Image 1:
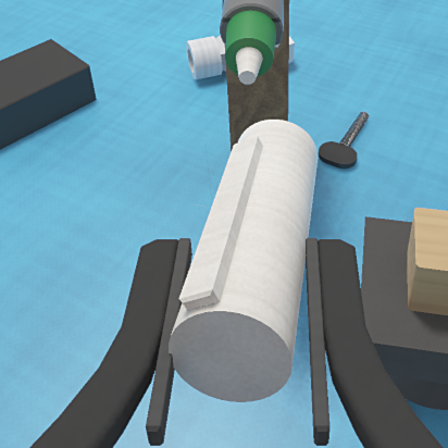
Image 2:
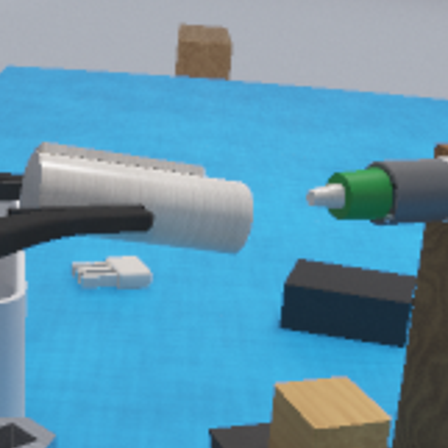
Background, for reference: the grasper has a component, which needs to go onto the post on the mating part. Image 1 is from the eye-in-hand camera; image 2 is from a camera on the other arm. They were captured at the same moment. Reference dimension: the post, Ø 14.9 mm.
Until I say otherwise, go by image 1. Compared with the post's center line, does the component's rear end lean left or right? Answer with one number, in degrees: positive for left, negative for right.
7

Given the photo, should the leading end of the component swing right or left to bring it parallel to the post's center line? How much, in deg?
7° left

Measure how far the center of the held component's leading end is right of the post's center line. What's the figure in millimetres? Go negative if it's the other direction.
8.3

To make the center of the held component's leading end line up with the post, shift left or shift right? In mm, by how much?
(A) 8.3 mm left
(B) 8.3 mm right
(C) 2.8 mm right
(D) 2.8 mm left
A

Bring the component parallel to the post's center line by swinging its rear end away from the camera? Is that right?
yes

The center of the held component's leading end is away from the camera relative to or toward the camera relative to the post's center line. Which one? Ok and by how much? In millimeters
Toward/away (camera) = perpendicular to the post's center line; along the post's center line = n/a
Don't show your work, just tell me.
1.2 mm away

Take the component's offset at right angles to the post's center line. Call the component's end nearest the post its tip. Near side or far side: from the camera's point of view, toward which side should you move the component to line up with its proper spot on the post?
Near side
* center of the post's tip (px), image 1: [247, 77]
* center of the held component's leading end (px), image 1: [277, 154]
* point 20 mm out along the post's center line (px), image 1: [243, 126]
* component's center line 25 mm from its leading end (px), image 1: [260, 225]
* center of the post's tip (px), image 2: [310, 197]
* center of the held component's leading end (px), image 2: [237, 218]
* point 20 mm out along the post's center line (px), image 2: [248, 202]
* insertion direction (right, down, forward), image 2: [0.83, -0.09, 0.55]
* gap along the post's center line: 28.1 mm
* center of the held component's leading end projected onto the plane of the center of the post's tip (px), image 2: [326, 211]
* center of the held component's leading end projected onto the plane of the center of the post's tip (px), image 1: [278, 82]

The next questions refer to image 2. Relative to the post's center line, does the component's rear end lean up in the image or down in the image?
up

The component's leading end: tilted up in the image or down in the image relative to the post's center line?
down
